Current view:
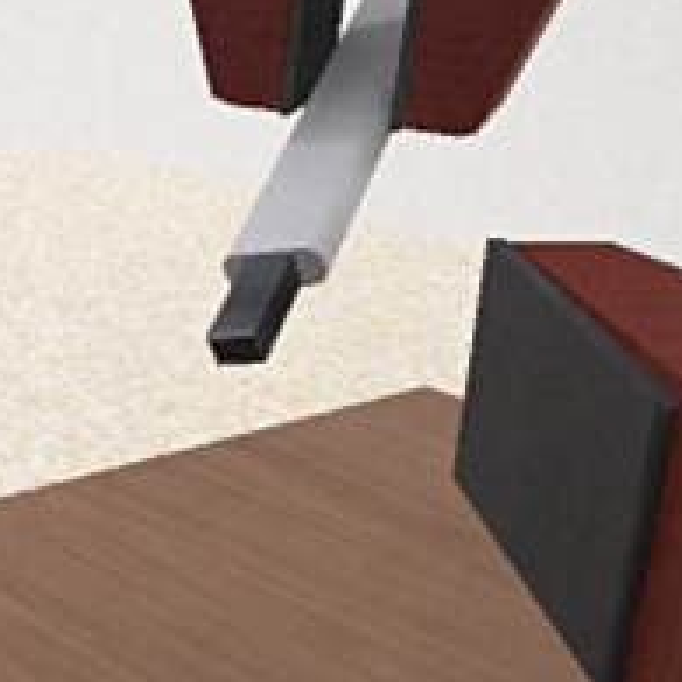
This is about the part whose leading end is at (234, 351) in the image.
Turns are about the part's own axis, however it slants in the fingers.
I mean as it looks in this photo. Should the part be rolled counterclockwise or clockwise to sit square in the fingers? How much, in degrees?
Clockwise, 19 degrees
